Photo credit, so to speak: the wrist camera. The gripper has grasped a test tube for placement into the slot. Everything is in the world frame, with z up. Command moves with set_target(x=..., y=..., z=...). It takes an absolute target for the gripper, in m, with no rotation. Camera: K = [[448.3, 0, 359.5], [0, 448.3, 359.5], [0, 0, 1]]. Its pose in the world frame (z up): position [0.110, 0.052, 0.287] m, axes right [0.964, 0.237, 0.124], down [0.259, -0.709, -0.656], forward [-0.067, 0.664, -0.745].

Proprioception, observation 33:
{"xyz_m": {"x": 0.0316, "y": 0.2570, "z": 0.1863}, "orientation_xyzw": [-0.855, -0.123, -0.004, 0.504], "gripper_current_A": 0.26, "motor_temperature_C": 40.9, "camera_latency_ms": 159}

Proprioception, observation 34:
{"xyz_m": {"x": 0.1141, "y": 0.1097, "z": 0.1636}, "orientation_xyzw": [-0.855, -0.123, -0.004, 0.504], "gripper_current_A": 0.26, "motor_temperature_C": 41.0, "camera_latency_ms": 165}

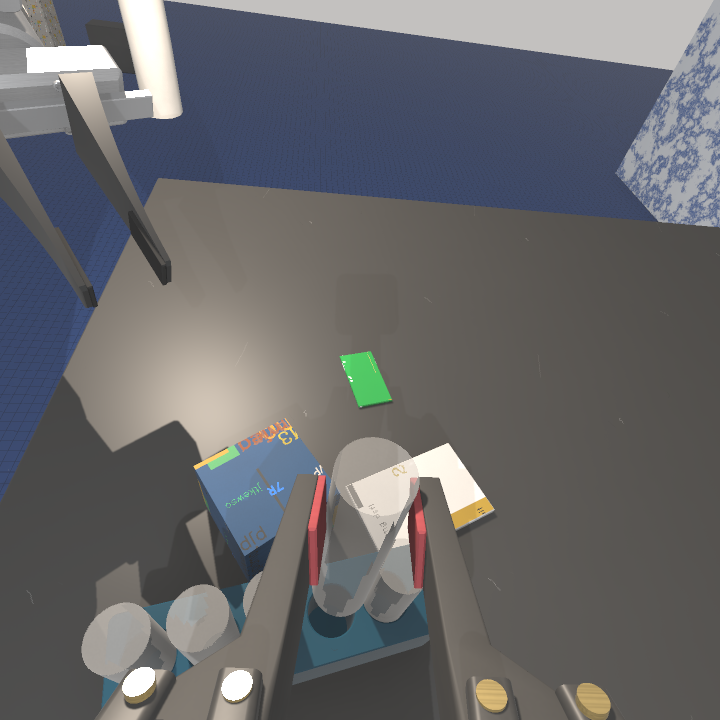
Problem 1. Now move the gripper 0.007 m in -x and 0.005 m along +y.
set_target(x=0.1071, y=0.1147, z=0.1636)
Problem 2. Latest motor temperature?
41.0 C
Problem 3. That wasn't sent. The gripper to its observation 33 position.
set_target(x=0.0316, y=0.2570, z=0.1863)
